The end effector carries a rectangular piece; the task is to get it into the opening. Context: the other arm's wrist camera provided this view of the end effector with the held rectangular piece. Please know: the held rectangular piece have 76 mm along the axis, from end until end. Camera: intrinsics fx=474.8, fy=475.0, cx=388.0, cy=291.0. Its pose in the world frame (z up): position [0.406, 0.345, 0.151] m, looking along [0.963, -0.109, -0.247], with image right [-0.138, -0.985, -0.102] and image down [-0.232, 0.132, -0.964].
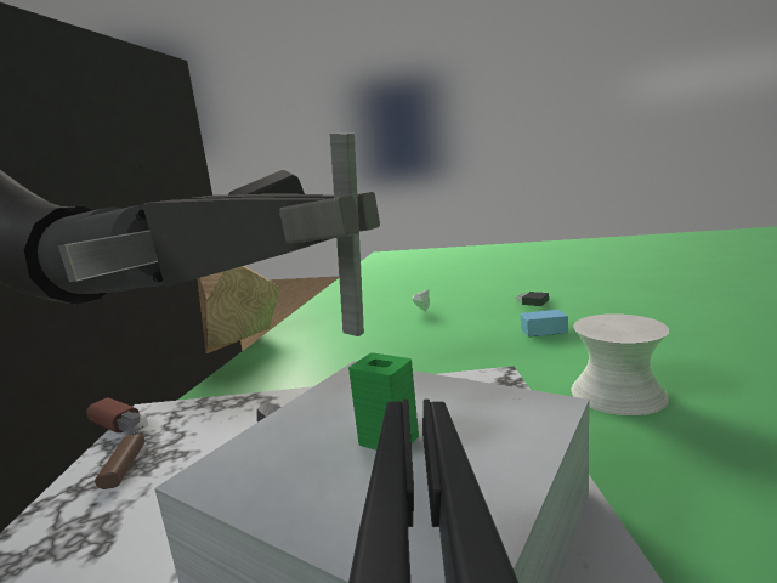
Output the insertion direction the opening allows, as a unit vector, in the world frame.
[0.00, 0.00, -1.00]

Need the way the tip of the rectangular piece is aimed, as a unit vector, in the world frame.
[0.12, 0.06, -0.99]

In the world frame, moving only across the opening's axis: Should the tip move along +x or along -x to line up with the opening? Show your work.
Move right ≈ 8.8 mm, along [-0.05, -1.00, 0.00]
Move farther from the camera ≈ -18.1 mm, along [1.00, -0.05, 0.00]
x: 8.8 × -0.05 + -18.1 × 1.0 = -18.5 mm
So: -x

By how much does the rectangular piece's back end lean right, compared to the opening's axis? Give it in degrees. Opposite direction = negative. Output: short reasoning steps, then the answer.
Tip at (353, 332)
50 mm back along its center line: (346, 209)
If it were straight, that would be at (337, 207)
The difference has a component of 8.9 px right
At about 2.69 px/mm, that's 8.9 / 2.69 = 3.3 mm
Its back end leans asin(3.3 / 50) = 4° that way, so its tip points left
So: 4

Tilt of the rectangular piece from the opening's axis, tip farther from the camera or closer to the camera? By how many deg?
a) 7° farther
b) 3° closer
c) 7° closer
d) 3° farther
a

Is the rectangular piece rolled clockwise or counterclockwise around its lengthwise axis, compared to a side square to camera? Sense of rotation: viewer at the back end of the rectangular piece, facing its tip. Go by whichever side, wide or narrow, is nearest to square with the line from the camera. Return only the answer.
clockwise

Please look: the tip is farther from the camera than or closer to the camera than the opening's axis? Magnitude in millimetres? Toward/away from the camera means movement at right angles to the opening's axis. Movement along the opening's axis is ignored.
18.1 mm farther

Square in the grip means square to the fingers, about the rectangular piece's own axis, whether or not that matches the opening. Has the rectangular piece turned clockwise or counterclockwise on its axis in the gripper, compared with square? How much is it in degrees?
Hard to tell from this view: somewhere between 8° clockwise and 20° counterclockwise. A closer look or another angle would help.

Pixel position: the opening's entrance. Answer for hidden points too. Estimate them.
(380, 363)

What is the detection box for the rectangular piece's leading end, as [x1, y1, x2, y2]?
[341, 328, 364, 336]

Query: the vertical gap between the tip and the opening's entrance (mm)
7.1

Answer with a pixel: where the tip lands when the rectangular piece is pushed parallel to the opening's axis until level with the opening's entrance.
(355, 348)

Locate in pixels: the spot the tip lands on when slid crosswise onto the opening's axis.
(378, 345)
